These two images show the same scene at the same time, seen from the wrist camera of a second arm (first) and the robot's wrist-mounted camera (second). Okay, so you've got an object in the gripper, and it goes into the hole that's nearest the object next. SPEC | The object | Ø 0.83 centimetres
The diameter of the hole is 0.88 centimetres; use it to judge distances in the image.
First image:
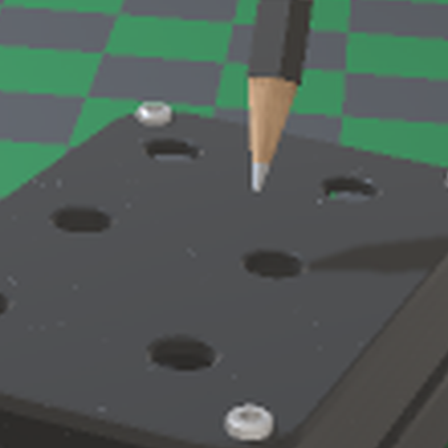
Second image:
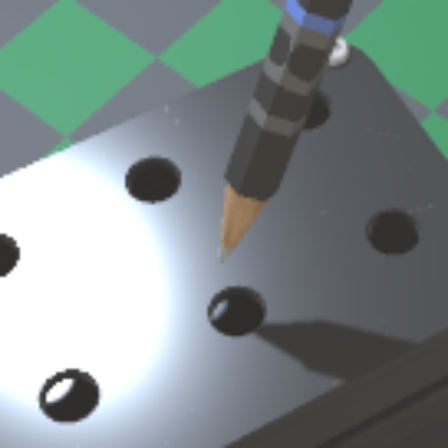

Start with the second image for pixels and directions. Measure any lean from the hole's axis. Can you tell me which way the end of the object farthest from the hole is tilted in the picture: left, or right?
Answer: Right
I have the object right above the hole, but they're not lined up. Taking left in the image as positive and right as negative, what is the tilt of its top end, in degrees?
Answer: -25°
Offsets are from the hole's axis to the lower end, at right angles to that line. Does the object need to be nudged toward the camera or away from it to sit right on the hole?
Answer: Toward it
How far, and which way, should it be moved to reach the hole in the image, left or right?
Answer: 1 mm right
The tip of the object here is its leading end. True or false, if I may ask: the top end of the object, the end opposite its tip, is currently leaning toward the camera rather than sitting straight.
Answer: False
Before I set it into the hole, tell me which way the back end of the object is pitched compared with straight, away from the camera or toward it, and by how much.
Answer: Away from the camera by 16°
